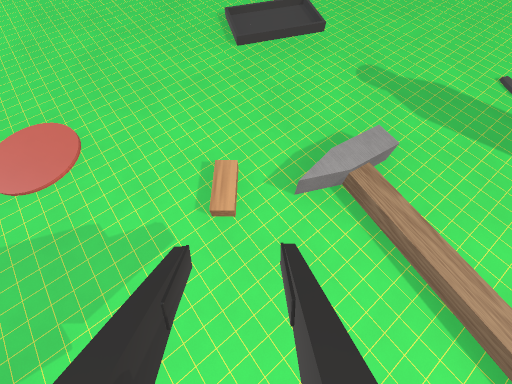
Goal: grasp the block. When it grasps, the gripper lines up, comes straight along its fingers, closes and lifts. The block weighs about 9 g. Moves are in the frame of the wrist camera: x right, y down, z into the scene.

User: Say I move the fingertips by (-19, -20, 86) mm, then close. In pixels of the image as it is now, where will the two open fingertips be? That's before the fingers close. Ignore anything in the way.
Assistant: (196, 205) and (247, 204)

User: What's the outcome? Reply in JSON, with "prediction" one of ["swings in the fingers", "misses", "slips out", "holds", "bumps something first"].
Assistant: {"prediction": "holds"}

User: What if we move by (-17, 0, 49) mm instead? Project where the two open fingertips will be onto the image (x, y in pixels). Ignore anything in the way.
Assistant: (186, 236) and (248, 234)

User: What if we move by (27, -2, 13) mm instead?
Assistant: (246, 246) and (326, 244)

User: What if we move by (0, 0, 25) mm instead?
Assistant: (202, 244) and (275, 242)

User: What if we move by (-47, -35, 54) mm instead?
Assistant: (147, 187) and (208, 185)

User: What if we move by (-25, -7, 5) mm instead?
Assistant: (145, 240) and (231, 238)

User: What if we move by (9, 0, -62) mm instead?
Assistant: (154, 331) and (349, 326)

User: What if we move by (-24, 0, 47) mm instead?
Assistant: (174, 237) and (238, 235)

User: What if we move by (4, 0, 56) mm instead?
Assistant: (218, 234) and (278, 232)
